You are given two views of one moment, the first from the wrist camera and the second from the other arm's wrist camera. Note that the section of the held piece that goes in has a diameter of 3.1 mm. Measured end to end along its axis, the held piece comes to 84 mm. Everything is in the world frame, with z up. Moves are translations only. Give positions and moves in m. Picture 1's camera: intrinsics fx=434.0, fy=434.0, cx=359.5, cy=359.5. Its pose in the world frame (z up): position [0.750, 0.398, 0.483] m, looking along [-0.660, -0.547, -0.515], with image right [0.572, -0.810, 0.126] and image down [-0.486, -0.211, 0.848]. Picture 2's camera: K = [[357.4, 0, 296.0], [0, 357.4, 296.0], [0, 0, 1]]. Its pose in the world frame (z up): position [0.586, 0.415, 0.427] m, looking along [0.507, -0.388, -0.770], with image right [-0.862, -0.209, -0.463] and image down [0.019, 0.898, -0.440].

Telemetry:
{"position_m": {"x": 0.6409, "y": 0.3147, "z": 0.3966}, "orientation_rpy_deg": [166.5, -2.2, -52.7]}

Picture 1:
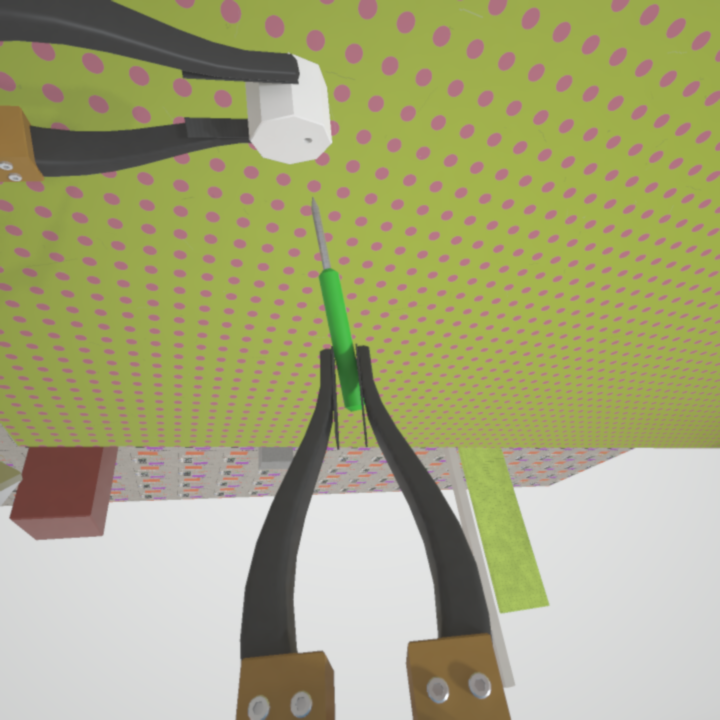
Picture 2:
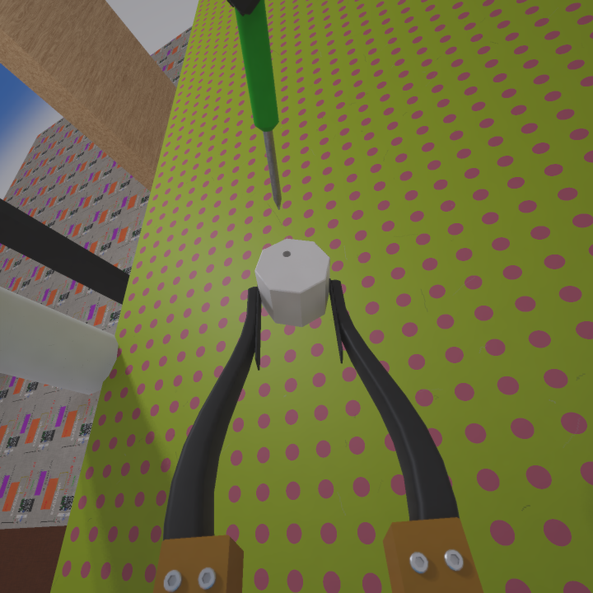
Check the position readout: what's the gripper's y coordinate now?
0.3147 m
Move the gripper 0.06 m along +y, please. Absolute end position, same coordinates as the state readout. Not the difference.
{"x": 0.6409, "y": 0.3747, "z": 0.3966}
